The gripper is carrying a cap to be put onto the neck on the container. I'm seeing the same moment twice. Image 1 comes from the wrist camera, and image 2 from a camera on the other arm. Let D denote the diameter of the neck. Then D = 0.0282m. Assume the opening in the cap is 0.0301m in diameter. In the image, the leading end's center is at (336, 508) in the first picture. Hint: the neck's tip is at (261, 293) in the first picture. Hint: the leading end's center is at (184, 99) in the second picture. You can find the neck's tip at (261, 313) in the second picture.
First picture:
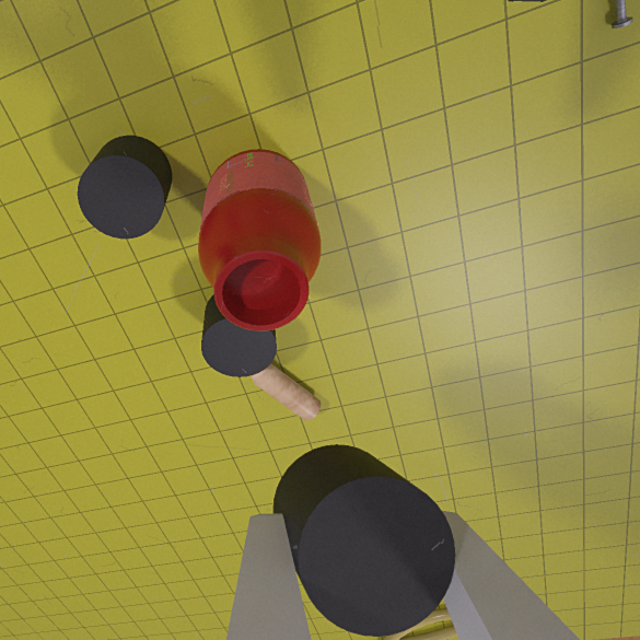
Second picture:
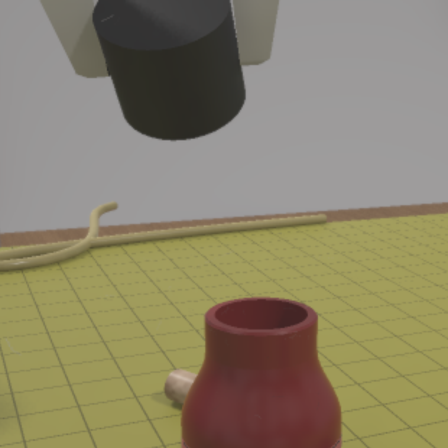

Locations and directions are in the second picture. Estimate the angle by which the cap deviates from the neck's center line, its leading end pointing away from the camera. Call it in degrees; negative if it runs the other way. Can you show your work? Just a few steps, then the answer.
If it were straight, the cap would be seen about 86° from end-on
It's seen about 53° from end-on
Its tail end leans 86 - 53 = 33° towards the camera, so its leading end points away from the camera
Answer: 33
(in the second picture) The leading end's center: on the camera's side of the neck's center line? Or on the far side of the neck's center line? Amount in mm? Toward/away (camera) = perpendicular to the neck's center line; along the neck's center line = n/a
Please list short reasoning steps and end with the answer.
The second picture: leading end at (184, 99), neck at (261, 313)
The first picture: leading end at (336, 508), neck at (261, 293)
Let g be the gap along the axis, d the offset away from the second picture's camera, and s the offset to the right in the second picture
s ≈ -18.2 mm
In the second picture it looks 56.3 mm out along the axis: 0.95 g + 0.33 d + 0.02 s = 56.3
In the first picture it looks 55.3 mm out along the axis: 0.53 g + 0.85 d - 0.05 s = 55.3
Solving: g = 47.8 mm, d = 34.2 mm
Answer: 34.2 mm to the far side
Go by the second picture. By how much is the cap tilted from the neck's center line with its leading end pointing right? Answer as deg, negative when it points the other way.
8
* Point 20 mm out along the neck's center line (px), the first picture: (263, 333)
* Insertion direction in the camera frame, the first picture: [0.09, -0.54, 0.83]
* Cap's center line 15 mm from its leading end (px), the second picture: (171, 49)
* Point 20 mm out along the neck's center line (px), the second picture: (260, 234)
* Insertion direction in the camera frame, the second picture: [-0.03, 0.93, 0.36]
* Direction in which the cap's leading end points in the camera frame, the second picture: [0.04, 0.57, 0.82]
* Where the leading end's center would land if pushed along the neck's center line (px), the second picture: (191, 275)
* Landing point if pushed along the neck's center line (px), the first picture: (315, 382)
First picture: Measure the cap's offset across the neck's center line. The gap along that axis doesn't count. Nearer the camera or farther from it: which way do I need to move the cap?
Nearer the camera.
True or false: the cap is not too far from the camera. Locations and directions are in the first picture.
False
